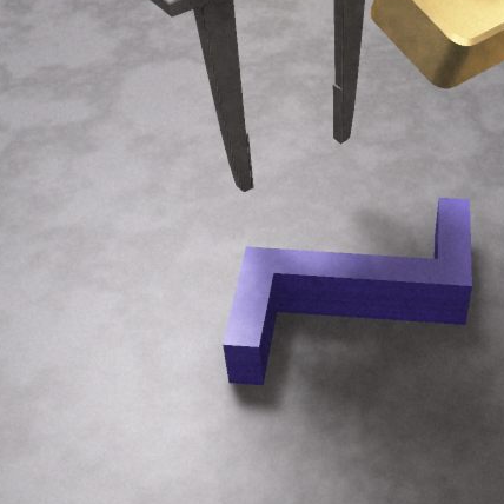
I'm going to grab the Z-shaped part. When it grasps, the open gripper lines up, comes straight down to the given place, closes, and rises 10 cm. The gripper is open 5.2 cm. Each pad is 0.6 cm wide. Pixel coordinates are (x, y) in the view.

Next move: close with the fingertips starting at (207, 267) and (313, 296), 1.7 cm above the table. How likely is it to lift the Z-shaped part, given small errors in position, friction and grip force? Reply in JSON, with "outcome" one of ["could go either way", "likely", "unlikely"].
{"outcome": "could go either way"}
